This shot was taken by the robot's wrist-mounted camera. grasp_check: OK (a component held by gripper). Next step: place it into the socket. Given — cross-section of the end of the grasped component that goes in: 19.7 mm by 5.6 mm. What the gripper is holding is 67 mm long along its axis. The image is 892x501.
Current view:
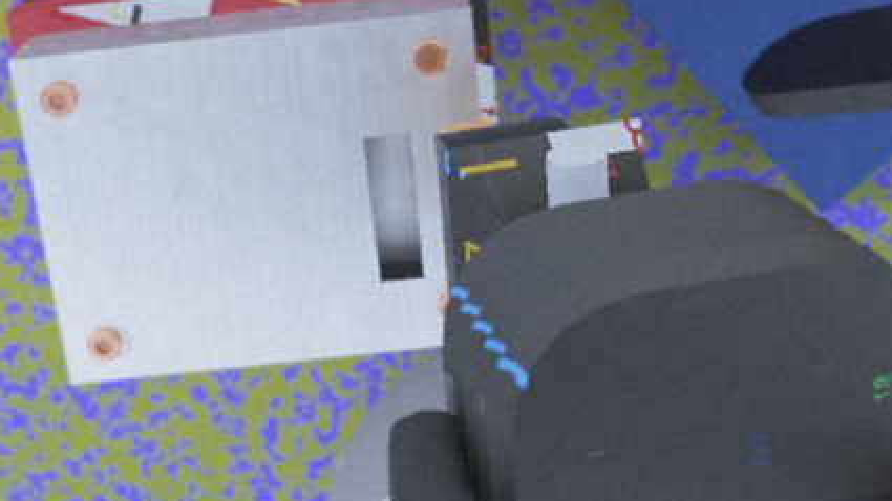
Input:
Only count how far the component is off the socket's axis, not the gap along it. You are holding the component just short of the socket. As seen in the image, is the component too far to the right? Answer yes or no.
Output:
Yes

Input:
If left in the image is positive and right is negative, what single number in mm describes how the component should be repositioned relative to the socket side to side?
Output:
+8.4 mm

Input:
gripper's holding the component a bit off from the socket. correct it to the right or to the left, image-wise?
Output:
to the left

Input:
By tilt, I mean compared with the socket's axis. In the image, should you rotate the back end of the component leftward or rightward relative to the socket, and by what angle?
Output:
Leftward, 10°

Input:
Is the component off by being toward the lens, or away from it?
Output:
Toward the lens, 4.3 mm.
